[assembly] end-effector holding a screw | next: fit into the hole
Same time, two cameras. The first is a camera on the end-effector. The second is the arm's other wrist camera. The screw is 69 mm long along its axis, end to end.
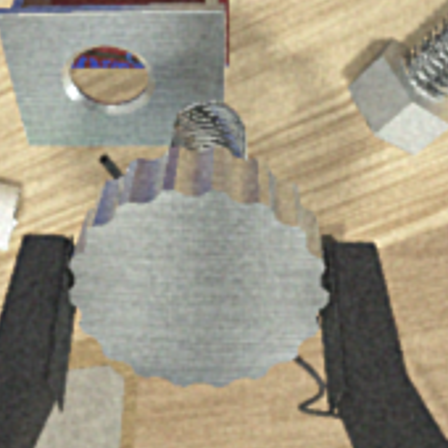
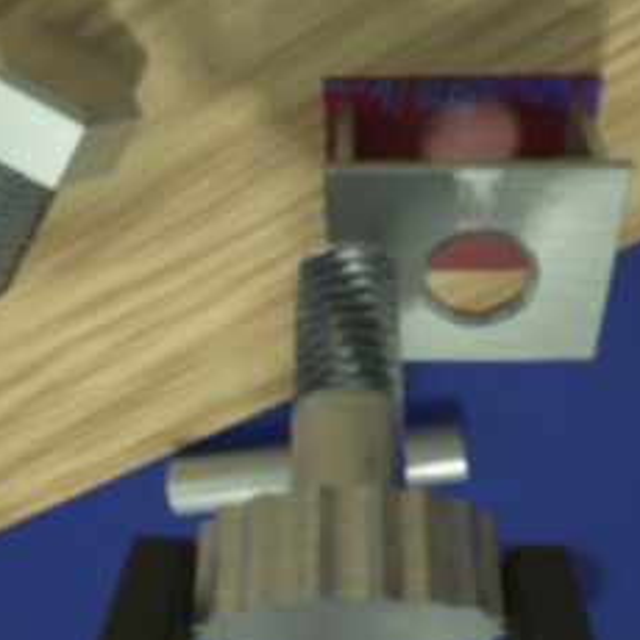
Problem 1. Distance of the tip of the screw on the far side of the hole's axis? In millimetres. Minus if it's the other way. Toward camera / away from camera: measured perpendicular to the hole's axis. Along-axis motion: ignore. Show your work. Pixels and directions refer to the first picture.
The first picture: tip at (209, 131), hole at (108, 80)
The second picture: tip at (347, 269), hole at (478, 280)
Let g be the gap along the axis, d the offset away from the first picture's camera, and s the offset to the right in the first picture
s ≈ 28.0 mm
In the first picture it looks 8.9 mm out along the axis: 0.68 g + 0.73 d - 0.08 s = 8.9
In the second picture it looks -6.3 mm out along the axis: 0.6 g - 0.76 d - 0.26 s = -6.3
Solving: g = 9.6 mm, d = 6.3 mm
Answer: +6.3
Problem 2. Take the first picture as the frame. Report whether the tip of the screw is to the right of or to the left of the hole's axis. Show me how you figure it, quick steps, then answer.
Tip at (209, 131), hole at (108, 80)
Gap along the axis ≈ 9.6 mm
Pushed straight in, it lands at (209, 106)
Its miss has a component of 103.2 px to the right
Scale that way ≈ 3.68 px/mm
Offset = 103.2 / 3.68 = 28.0 mm
Answer: Right
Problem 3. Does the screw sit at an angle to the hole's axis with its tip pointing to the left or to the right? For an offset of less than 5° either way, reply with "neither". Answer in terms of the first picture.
neither
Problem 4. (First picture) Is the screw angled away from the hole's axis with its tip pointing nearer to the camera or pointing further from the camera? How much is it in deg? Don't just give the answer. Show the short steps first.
If it were straight, the screw would be seen about 46° from end-on
It's seen about 27° from end-on
Its rear end leans 46 - 27 = 19° nearer to the camera, so its tip points further from the camera
Answer: Further, 19°
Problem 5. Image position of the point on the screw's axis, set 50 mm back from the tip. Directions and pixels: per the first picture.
(201, 241)
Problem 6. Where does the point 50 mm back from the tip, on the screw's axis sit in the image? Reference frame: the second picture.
(349, 519)
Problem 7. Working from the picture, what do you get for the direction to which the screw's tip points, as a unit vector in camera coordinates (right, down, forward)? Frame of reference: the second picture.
[-0.02, -0.86, 0.50]
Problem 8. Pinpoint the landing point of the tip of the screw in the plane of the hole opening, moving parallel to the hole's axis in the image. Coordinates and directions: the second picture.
(348, 242)
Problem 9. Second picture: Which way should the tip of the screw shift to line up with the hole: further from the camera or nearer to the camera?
Further
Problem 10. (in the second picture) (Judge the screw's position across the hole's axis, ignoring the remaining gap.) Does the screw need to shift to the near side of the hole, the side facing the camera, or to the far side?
far
